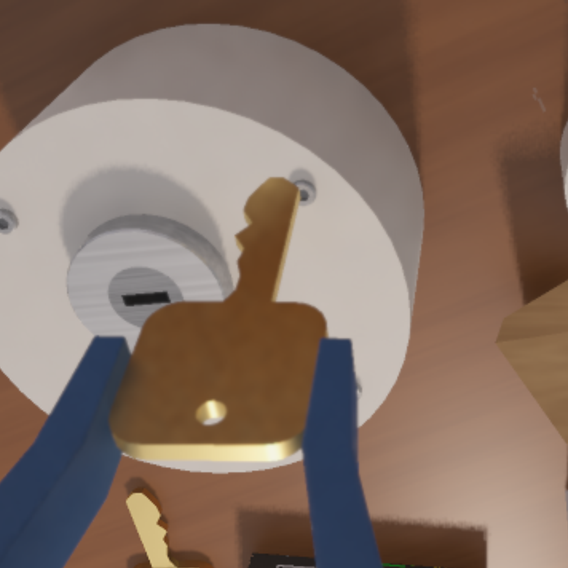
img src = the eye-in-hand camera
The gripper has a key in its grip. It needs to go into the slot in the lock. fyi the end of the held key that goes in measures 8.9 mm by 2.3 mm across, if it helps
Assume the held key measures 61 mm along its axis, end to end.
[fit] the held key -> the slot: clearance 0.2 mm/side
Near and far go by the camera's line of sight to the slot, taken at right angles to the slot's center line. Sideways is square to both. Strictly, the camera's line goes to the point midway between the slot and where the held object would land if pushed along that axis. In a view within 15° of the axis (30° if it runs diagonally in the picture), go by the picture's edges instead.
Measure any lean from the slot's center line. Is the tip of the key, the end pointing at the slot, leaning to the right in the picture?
No

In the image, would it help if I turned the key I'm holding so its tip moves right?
Yes

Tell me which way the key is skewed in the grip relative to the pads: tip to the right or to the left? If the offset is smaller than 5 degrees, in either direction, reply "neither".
neither

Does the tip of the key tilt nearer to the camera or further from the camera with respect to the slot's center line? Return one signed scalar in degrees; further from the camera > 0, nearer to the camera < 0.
-7.9

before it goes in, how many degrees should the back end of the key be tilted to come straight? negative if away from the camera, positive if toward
+7.9°

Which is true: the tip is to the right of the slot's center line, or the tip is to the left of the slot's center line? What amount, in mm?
Right, 11.7 mm

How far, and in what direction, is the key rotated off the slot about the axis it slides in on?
7.3 degrees clockwise

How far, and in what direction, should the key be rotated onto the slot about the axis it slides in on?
7.3 degrees counterclockwise

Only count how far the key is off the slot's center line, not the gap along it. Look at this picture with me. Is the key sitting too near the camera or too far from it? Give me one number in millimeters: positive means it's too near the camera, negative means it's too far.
+37.3 mm

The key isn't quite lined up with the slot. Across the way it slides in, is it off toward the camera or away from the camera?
toward

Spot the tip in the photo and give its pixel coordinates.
(277, 182)

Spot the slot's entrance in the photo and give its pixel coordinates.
(146, 298)

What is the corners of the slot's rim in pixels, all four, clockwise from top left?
(121, 295), (167, 291), (171, 302), (125, 306)

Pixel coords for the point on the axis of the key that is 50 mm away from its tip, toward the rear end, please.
(220, 391)

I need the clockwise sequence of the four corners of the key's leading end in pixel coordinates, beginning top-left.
(269, 177), (284, 177), (285, 187), (271, 187)

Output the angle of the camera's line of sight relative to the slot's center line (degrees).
39.0 degrees

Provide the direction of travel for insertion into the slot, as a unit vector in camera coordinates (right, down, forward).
[0.02, -0.53, 0.85]

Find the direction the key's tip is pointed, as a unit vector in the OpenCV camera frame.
[0.00, -0.66, 0.75]

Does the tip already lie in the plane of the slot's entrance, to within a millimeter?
Yes

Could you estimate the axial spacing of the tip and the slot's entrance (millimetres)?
0.4 mm

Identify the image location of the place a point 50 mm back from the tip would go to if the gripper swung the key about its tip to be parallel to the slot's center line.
(205, 347)

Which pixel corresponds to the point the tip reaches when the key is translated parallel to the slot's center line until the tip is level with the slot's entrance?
(278, 181)
